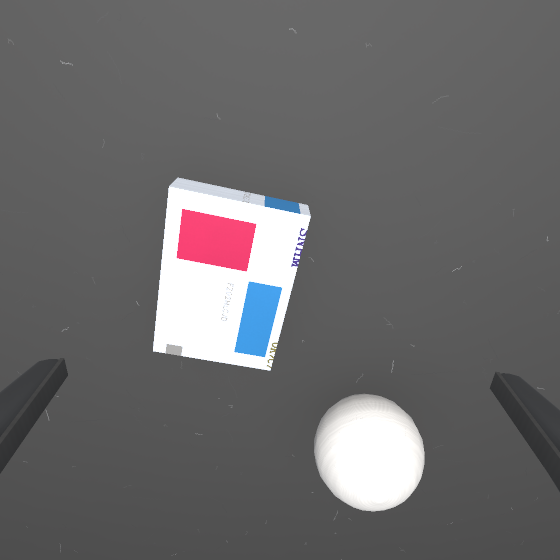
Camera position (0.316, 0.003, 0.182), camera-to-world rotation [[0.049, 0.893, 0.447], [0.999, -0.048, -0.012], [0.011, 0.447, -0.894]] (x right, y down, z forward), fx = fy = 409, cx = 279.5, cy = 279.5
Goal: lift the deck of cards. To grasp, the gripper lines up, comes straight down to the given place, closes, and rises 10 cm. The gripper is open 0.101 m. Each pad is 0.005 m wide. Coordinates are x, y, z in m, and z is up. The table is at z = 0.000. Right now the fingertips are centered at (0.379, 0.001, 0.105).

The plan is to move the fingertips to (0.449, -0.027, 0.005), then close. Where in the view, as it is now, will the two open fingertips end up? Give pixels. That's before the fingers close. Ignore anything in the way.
(136, 354) and (326, 360)

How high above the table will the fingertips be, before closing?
0.005 m

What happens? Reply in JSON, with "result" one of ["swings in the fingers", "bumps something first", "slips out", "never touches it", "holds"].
{"result": "slips out"}
